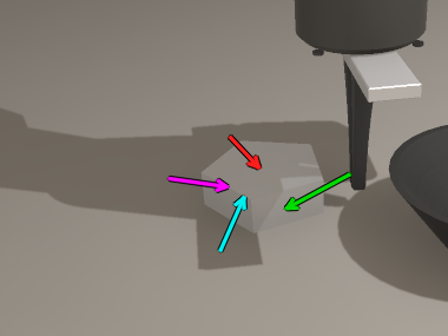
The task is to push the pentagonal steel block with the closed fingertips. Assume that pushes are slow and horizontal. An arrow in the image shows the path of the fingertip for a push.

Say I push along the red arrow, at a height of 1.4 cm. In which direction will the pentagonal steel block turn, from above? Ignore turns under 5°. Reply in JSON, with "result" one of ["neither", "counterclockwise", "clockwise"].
{"result": "neither"}
